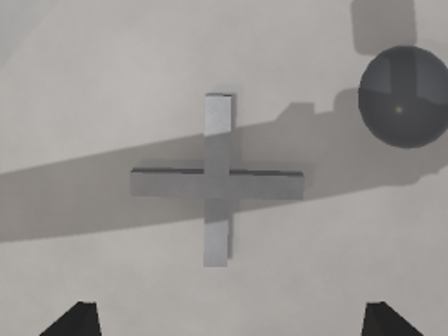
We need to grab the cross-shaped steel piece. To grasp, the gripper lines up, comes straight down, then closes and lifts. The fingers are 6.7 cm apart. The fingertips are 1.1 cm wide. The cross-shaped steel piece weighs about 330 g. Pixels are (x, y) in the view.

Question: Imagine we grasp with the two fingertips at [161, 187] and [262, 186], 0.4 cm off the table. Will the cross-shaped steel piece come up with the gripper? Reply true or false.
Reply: false
